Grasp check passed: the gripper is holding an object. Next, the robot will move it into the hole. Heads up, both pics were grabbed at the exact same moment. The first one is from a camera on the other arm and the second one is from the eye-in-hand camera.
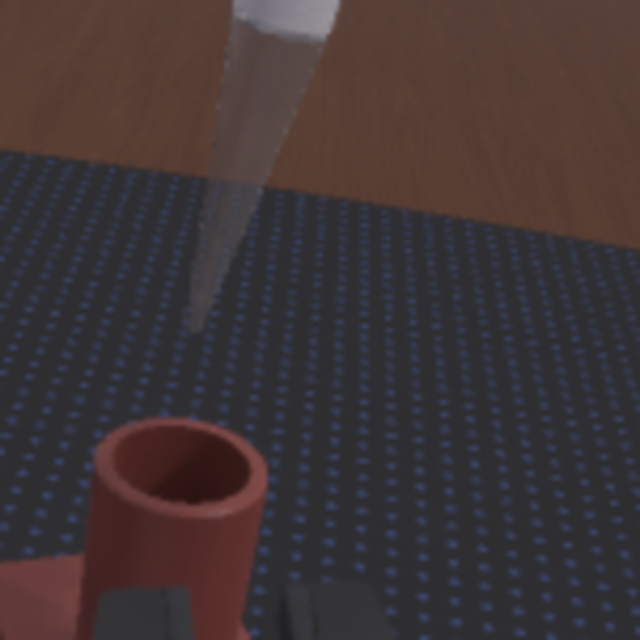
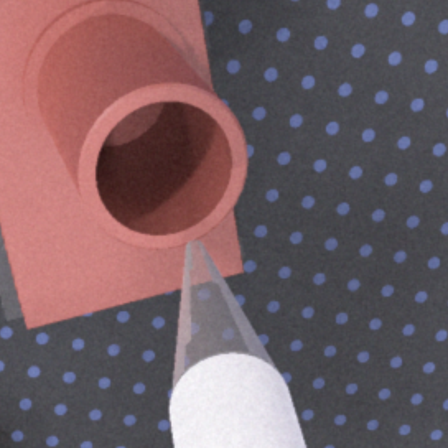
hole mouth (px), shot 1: [181, 463]
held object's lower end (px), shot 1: [192, 327]
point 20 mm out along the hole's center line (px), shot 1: [201, 323]
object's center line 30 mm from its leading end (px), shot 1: [258, 100]
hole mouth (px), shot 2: [164, 169]
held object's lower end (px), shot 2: [194, 248]
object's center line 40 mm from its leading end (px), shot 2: [229, 406]
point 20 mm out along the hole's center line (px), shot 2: [200, 223]
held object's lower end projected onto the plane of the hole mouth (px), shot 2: [164, 200]
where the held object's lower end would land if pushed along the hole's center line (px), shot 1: [176, 445]

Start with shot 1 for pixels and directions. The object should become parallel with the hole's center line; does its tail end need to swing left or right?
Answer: left

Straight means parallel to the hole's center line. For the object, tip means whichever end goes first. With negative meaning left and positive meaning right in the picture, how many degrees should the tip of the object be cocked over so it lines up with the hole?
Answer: 8.2°

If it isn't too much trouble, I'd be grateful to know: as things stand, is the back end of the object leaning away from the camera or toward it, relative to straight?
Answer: Away

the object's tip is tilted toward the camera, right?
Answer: yes

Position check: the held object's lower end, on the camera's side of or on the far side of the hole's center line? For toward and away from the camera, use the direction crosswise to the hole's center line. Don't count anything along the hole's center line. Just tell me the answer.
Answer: far side

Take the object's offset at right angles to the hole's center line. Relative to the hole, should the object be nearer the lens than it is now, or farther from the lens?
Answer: Nearer

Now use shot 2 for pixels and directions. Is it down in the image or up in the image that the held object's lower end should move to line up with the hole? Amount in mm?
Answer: up, 4.1 mm

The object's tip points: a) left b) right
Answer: b

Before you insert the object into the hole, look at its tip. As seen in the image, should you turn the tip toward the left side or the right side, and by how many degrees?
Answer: The left side, 8.4 degrees

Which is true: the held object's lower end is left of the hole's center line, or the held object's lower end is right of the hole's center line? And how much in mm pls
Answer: right, 0.3 mm
